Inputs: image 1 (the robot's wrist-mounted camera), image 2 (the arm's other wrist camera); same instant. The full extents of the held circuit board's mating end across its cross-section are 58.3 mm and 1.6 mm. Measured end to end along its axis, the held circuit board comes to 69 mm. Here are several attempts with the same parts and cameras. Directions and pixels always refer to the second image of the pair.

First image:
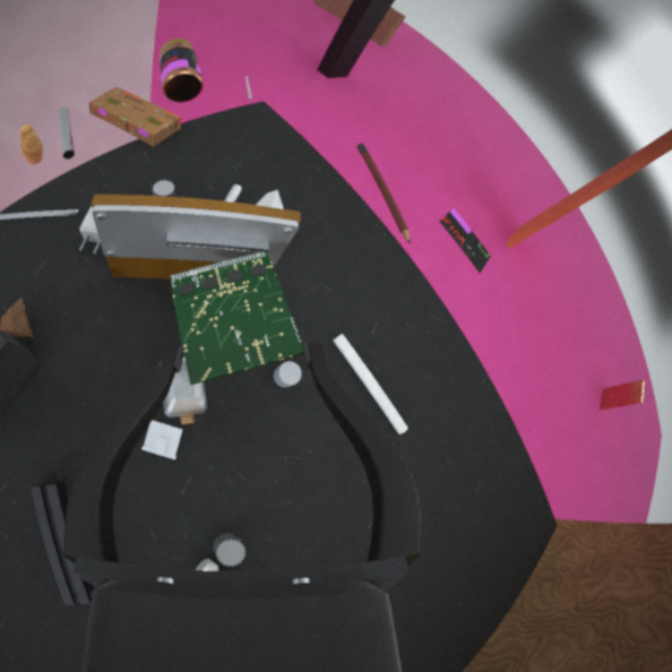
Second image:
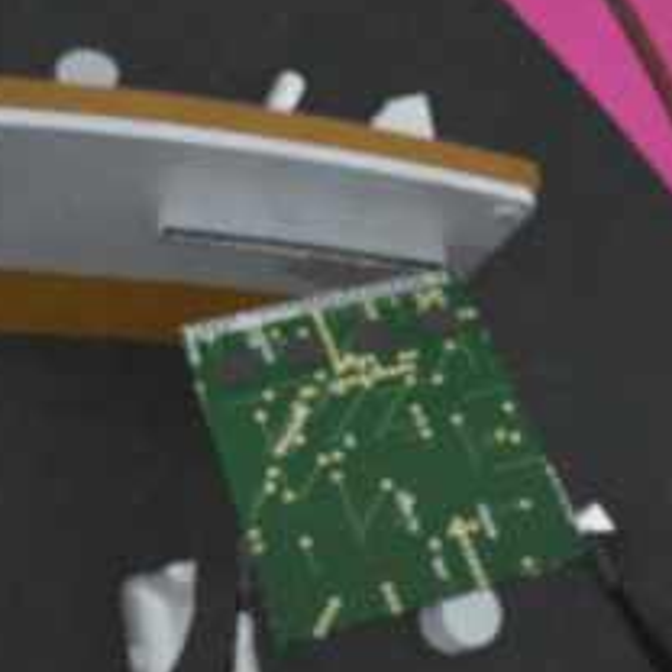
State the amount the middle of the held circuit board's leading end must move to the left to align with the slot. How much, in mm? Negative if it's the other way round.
1.5
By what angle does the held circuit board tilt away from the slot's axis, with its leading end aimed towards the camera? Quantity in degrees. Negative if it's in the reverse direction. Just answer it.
-9
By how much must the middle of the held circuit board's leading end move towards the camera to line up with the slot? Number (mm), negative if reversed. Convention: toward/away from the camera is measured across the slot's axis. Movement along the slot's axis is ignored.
-4.2
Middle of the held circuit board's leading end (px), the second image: (318, 297)
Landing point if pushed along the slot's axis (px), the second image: (314, 240)

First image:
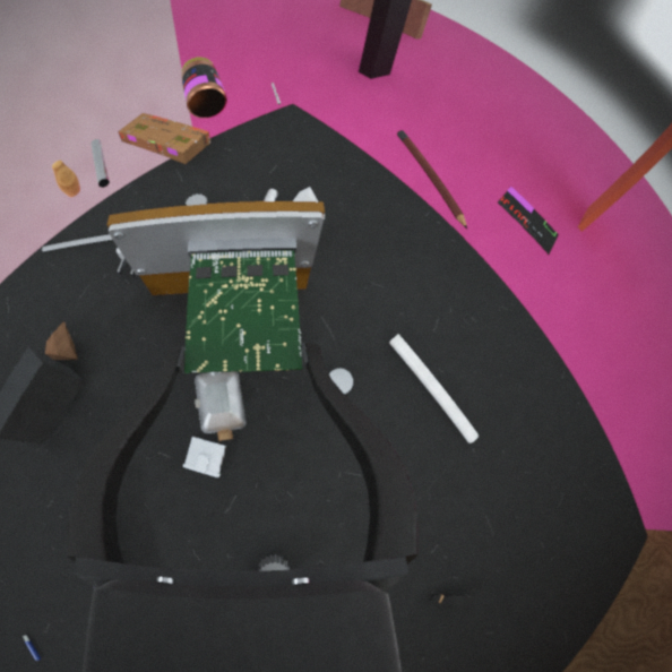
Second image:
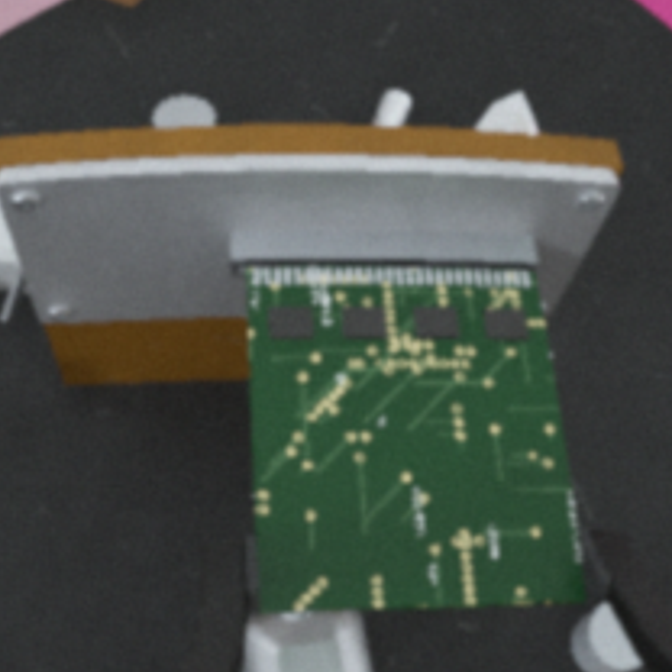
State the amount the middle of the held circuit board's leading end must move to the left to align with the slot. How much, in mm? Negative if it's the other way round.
1.4
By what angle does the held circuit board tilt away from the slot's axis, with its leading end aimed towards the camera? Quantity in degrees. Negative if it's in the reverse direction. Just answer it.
0
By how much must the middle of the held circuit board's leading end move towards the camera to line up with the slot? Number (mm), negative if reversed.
-3.8
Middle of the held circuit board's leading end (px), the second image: (393, 268)
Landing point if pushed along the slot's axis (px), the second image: (392, 256)

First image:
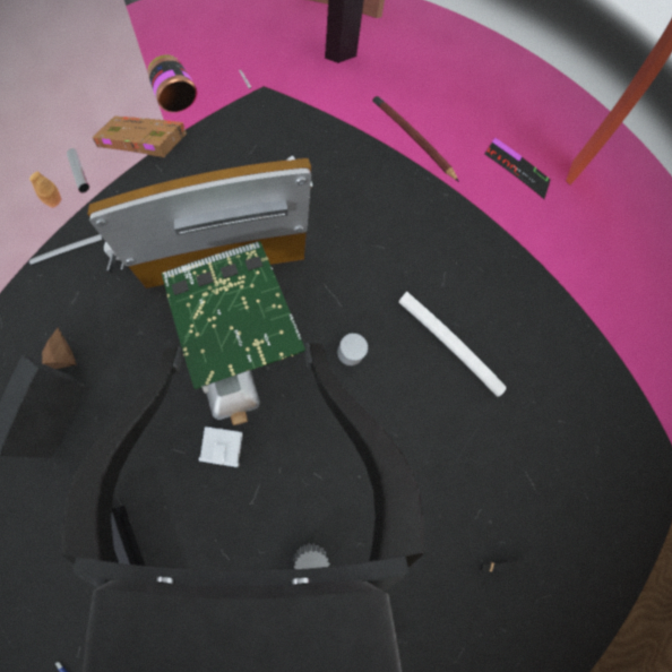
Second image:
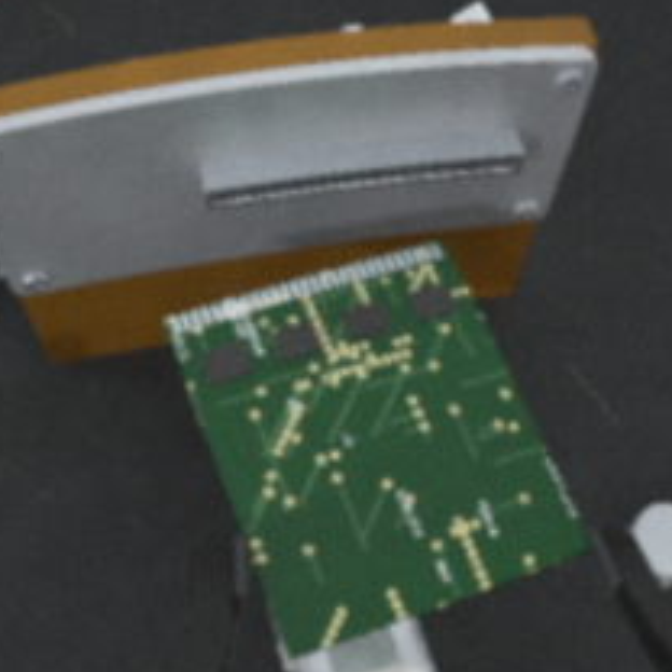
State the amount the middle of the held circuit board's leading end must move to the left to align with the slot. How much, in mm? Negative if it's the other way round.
-16.3
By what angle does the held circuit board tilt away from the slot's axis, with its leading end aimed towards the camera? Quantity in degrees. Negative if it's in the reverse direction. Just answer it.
4
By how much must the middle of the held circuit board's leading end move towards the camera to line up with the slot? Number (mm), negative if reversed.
8.9
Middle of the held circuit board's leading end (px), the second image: (306, 278)
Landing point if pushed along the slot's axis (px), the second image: (293, 223)

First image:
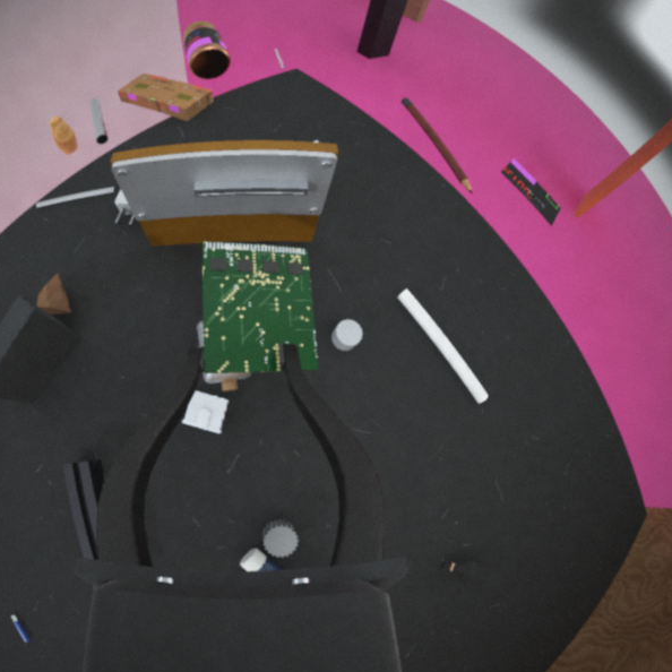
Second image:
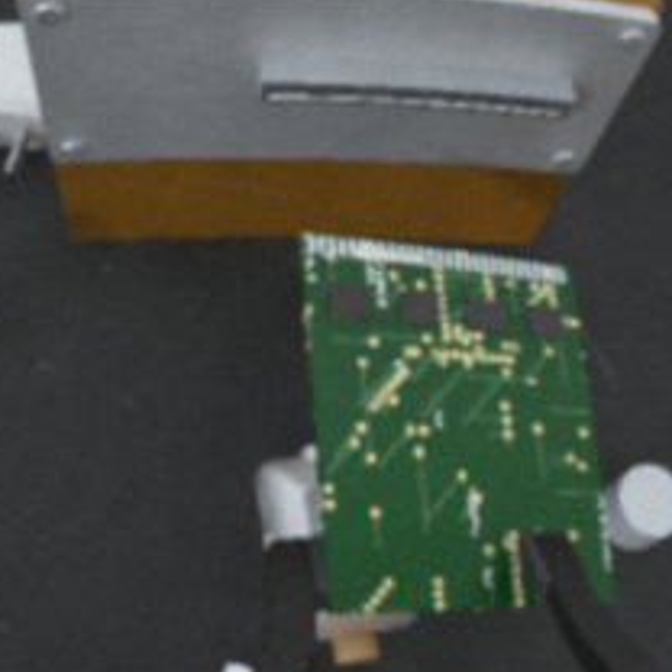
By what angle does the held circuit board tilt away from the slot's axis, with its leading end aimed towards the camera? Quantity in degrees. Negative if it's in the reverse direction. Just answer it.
5
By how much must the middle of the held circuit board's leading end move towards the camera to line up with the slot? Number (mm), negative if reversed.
11.1
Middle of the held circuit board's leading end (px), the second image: (441, 250)
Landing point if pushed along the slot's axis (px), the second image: (424, 131)
